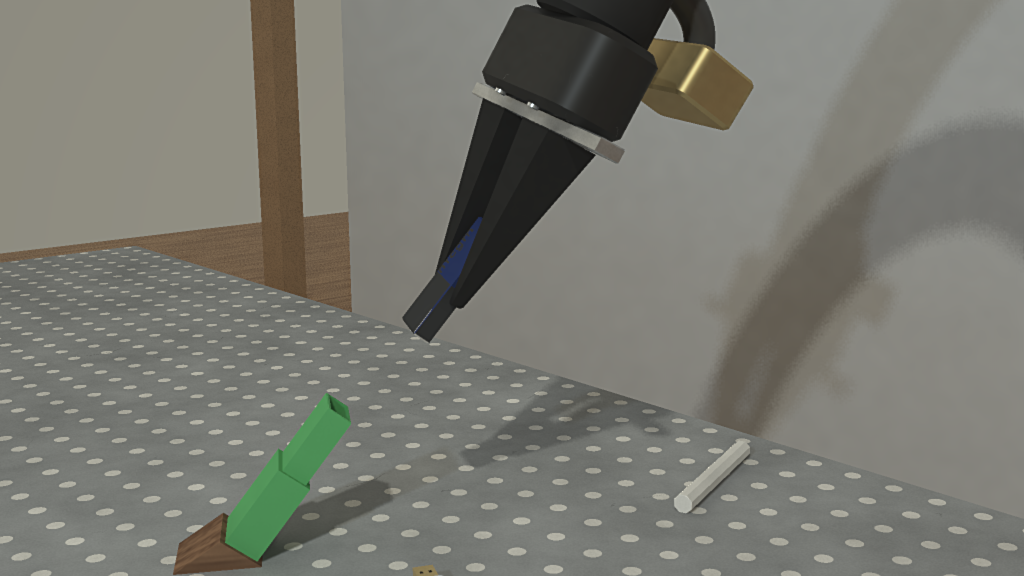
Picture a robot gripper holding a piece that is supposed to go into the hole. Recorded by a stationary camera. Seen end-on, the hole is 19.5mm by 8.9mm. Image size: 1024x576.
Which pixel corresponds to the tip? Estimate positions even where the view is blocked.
(414, 331)
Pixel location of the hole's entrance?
(338, 407)
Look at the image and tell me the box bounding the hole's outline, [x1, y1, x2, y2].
[329, 394, 348, 420]
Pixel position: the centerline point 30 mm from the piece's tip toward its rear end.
(458, 274)
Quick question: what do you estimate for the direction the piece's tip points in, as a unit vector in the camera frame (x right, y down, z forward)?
[-0.61, 0.79, 0.05]
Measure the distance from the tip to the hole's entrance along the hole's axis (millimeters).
44 mm
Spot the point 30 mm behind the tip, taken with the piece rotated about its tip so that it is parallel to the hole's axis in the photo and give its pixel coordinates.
(457, 273)
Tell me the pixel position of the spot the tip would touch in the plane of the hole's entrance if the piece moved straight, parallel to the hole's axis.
(352, 416)
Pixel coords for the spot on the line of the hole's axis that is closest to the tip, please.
(401, 322)
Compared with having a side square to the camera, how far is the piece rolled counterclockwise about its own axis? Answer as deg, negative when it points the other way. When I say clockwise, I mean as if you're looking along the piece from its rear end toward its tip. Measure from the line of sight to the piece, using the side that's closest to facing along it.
27
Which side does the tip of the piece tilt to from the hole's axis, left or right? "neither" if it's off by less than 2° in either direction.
neither
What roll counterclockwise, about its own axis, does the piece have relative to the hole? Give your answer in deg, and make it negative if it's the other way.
13
